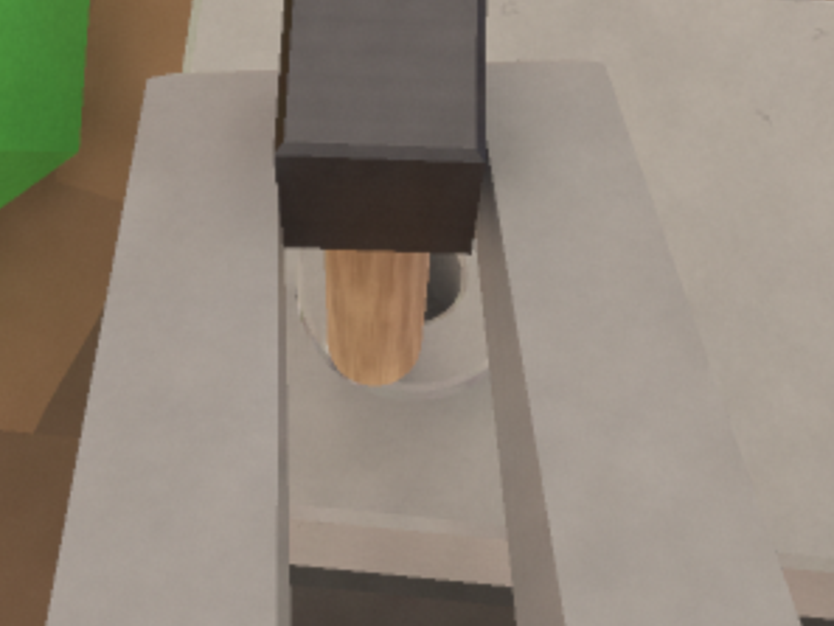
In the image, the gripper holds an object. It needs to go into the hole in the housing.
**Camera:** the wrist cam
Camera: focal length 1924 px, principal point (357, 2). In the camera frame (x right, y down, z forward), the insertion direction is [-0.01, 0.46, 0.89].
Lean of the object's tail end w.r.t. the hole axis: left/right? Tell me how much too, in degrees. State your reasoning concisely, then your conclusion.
Tip at (374, 340)
30 mm back along its center line: (379, 159)
If it were straight, that would be at (382, 168)
The difference has a component of 3.2 px left
At about 18.6 px/mm, that's 3.2 / 18.6 = 0.2 mm
Its tail end leans asin(0.2 / 30) = 0° that way
=> 0 degrees
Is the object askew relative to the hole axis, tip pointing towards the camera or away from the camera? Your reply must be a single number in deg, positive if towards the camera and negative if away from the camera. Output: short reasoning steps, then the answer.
Tip at (374, 340)
30 mm back along its center line: (379, 159)
If it were straight, that would be at (382, 168)
The difference has a component of 8.7 px away from the camera
At about 17.2 px/mm, that's 8.7 / 17.2 = 0.5 mm
Its tail end leans asin(0.5 / 30) = 1° that way, so its tip points towards the camera
=> 1
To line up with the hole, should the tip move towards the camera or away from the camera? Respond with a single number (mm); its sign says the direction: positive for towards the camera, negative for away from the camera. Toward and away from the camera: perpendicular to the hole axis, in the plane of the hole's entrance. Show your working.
Tip at (374, 340), hole at (414, 273)
Gap along the axis ≈ 1.4 mm
Pushed straight in, it lands at (374, 346)
Its miss has a component of 75.5 px towards the camera
Scale that way ≈ 13.94 px/mm
Offset = 75.5 / 13.94 = 5.4 mm
=> -5.4
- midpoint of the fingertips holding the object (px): (375, 118)
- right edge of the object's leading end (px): (421, 343)
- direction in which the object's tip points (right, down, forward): [0.00, 0.48, 0.88]
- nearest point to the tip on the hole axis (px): (414, 266)
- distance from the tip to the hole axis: 5.9 mm
